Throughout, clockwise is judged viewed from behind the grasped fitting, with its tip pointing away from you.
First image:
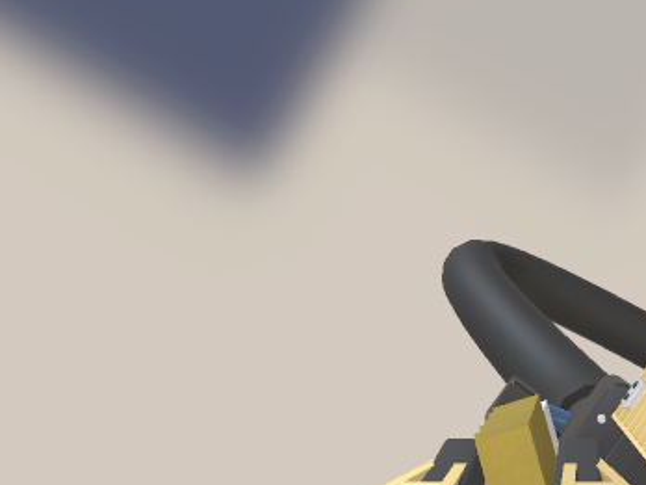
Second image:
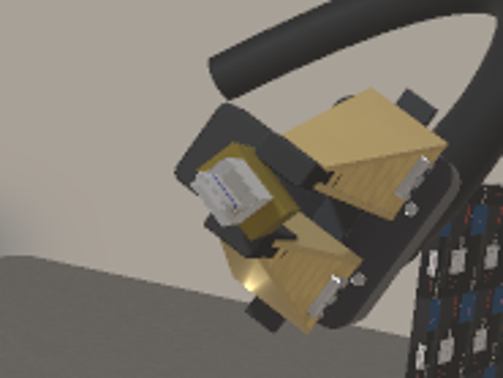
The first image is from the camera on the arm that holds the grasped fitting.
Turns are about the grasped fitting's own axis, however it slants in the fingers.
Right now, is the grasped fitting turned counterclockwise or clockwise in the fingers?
counterclockwise
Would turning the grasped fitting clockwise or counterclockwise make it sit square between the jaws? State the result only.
clockwise
